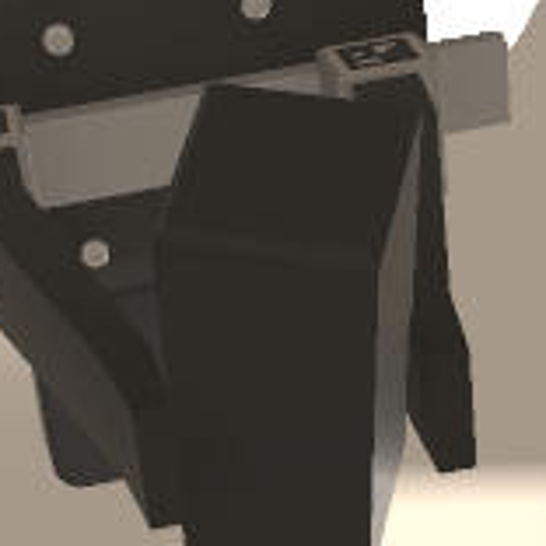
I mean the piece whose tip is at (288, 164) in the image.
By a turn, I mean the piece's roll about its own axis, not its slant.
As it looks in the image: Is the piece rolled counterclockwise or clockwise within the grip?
clockwise

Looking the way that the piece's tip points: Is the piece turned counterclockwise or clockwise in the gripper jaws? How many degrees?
25.4° counterclockwise

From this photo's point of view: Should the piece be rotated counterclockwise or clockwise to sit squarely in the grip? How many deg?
25.4° counterclockwise
